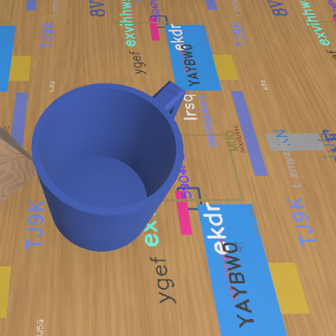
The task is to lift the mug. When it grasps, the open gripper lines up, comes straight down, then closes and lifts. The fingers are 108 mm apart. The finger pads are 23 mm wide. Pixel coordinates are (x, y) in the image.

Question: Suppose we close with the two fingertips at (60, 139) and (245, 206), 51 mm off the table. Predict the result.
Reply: A finger hits the mug on the way in.
